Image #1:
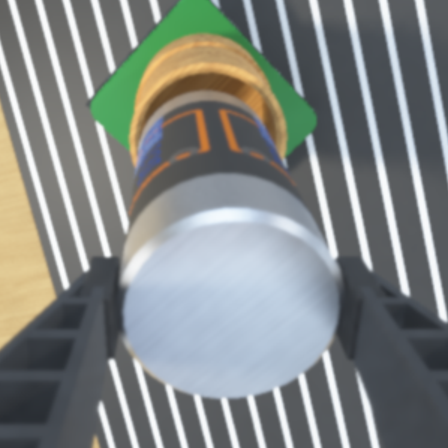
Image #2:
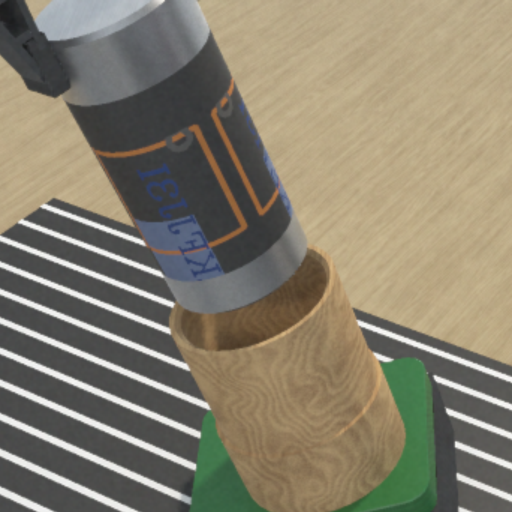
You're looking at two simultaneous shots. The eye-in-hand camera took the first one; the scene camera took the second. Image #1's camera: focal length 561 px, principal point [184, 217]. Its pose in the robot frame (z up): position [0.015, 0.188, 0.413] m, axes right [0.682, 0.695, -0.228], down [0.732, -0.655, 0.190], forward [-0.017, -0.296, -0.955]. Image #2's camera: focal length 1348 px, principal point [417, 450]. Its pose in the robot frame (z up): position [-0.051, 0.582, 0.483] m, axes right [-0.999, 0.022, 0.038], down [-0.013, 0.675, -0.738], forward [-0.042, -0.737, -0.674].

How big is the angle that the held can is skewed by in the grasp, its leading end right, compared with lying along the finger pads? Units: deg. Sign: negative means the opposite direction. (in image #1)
-1
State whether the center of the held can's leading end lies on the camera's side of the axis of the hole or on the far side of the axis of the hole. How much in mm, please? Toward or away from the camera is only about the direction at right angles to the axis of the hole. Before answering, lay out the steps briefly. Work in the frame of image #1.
Image #1: leading end at [204, 154], hole at [208, 143]
Image #2: leading end at [242, 269], hole at [251, 295]
Let g be the gap along the axis, d the offset away from image #1's camera, and s the offset to the right in image #1
s ≈ -2.4 mm
In image #1 it looks 4.8 mm out along the axis: 0.29 g + 0.96 d + 0.02 s = 4.8
In image #2 it looks 10.7 mm out along the axis: 0.85 g + 0.44 d - 0.29 s = 10.7
Solving: g = 10.9 mm, d = 1.8 mm
So: far side, 1.8 mm
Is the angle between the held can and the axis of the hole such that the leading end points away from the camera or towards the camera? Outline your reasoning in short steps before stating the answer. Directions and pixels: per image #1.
If it were straight, the held can would be seen about 18° from end-on
It's seen about 20° from end-on
Its tail end leans 20 - 18 = 2° away from the camera, so its leading end points towards the camera
So: towards
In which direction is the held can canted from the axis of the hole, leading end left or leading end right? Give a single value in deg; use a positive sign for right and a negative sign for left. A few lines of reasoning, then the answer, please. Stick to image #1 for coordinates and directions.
Leading end at [204, 154]
50 mm back along its center line: [212, 202]
If it were straight, that would be at [208, 198]
The difference has a component of 3.1 px right
At about 2.83 px/mm, that's 3.1 / 2.83 = 1.1 mm
Its tail end leans asin(1.1 / 50) = 1° that way, so its leading end points left
So: -1
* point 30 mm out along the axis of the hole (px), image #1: [211, 164]
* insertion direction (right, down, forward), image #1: [0.00, -0.41, 0.91]
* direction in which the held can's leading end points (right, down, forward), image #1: [-0.03, -0.44, 0.90]
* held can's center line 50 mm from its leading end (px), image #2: [188, 164]
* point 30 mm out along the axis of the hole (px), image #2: [223, 235]
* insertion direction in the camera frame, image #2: [0.28, 0.70, 0.65]
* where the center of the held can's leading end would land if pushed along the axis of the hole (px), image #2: [252, 291]
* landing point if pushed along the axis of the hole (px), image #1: [203, 147]
